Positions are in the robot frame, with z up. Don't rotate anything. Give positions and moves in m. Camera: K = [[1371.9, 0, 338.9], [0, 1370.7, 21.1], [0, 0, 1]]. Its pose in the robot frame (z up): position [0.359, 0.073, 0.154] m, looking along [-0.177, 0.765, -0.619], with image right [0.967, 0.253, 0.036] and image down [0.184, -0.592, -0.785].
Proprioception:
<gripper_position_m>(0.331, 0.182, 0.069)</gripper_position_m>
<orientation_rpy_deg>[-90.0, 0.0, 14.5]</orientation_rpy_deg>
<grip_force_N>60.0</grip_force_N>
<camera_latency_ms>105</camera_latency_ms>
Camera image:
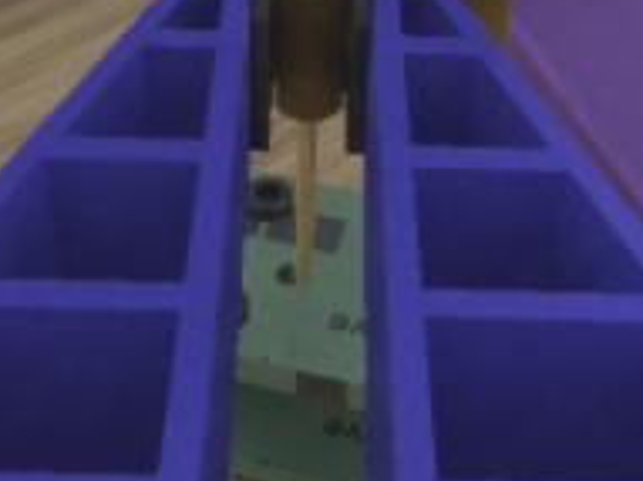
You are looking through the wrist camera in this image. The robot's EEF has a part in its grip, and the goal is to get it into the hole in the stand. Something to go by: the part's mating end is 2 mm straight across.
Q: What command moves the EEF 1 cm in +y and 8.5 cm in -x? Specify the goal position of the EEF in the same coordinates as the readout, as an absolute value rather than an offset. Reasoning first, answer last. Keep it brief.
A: Now at (0.331, 0.182, 0.069)
Move by (-0.085, 0.010, 0.000)
x: 0.331 - 0.085 = 0.246
y: 0.182 + 0.010 = 0.192
z: 0.069 + 0.000 = 0.069
Answer: (0.246, 0.192, 0.069)

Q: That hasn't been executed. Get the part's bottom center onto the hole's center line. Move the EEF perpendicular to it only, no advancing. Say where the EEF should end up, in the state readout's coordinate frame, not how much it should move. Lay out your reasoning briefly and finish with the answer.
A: Now at (0.331, 0.182, 0.069)
Move by (-0.003, 0.004, 0.000)
x: 0.331 - 0.003 = 0.328
y: 0.182 + 0.004 = 0.186
z: 0.069 + 0.000 = 0.069
Answer: (0.328, 0.186, 0.069)
